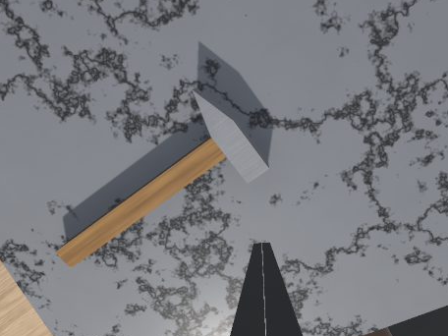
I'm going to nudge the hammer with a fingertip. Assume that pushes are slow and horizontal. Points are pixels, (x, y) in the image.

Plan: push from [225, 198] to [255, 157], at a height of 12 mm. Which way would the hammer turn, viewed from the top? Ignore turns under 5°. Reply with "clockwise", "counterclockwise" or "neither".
counterclockwise
